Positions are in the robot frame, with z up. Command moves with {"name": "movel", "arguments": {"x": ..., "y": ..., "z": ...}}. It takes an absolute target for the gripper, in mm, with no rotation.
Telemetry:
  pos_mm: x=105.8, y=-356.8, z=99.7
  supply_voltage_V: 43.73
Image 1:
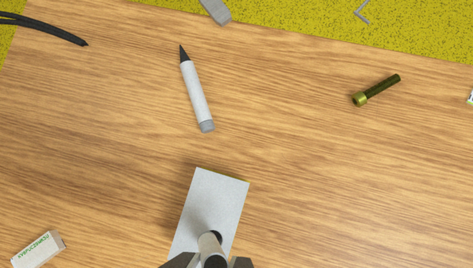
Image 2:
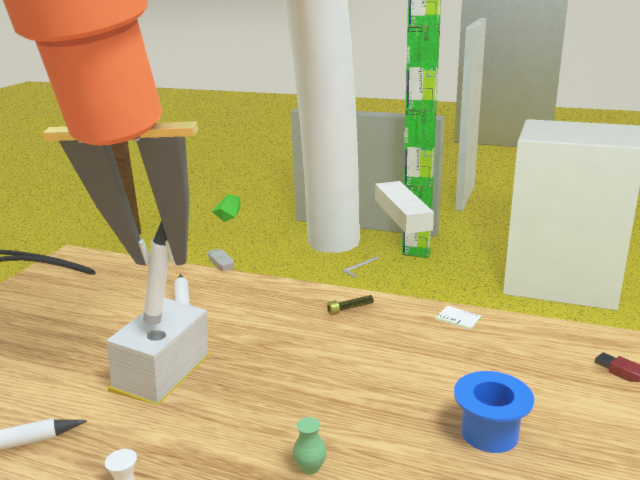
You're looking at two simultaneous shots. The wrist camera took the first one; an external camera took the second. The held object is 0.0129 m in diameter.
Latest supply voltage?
43.73 V
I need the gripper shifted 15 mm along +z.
{"name": "movel", "arguments": {"x": 105.8, "y": -356.8, "z": 114.7}}
